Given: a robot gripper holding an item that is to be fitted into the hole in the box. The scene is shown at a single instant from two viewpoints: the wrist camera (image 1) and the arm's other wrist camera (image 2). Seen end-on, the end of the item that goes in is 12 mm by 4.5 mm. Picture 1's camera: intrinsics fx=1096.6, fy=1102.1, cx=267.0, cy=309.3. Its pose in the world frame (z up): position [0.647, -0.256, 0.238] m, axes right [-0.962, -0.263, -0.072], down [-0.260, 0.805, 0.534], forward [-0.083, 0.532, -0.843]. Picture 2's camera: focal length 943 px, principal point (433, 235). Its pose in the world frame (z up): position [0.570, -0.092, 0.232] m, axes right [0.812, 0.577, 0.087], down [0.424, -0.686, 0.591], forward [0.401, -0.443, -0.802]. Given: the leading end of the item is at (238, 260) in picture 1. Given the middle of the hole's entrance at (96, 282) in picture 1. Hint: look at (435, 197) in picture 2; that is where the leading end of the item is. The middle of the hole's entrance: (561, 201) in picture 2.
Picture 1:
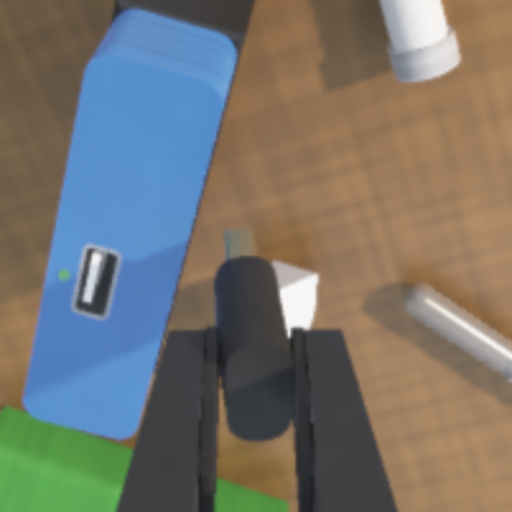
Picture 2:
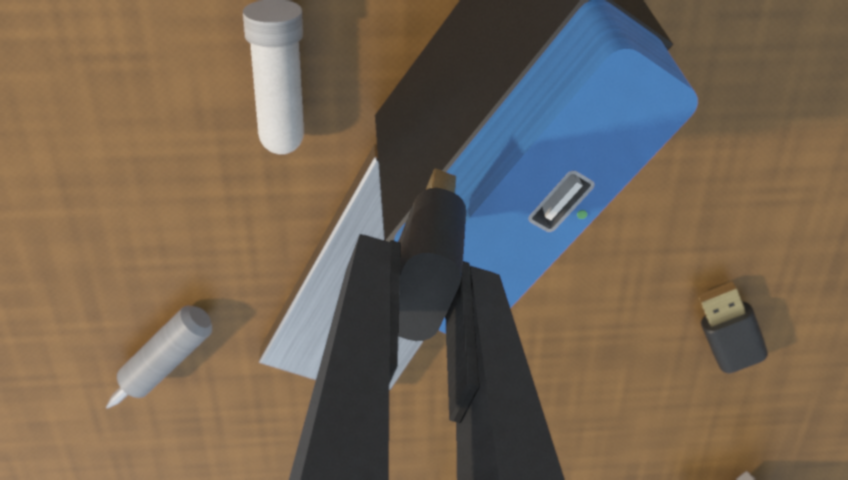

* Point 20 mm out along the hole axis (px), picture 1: (69, 350)
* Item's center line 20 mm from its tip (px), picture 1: (250, 333)
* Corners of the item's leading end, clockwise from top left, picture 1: (224, 229), (252, 227), (252, 290), (225, 291)
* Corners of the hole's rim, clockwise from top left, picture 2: (572, 172), (592, 184), (550, 230), (530, 218)
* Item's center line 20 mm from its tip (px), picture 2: (427, 252)
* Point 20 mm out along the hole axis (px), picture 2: (583, 265)
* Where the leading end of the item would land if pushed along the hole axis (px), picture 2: (434, 195)
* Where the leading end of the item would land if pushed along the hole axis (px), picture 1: (239, 257)

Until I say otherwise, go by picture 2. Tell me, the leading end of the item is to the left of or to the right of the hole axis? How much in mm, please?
23 mm left

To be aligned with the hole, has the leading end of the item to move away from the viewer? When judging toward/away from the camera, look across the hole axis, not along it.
Yes

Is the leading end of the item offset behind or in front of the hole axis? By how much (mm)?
9 mm in front

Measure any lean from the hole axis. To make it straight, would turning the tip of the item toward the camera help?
Yes

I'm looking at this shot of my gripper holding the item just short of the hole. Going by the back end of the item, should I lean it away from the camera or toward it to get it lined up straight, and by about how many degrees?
Away from the camera, 8°

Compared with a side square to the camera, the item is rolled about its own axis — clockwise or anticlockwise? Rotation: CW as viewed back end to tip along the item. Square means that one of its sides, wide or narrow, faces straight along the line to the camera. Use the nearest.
Clockwise

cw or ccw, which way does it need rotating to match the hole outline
cw

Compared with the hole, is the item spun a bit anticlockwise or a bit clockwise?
anticlockwise

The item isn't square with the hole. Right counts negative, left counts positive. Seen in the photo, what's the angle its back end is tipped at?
7°

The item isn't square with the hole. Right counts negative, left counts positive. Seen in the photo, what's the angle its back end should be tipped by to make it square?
-7°

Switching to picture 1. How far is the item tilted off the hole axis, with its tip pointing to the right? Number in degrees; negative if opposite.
-11

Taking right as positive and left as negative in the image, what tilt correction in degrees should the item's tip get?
11°
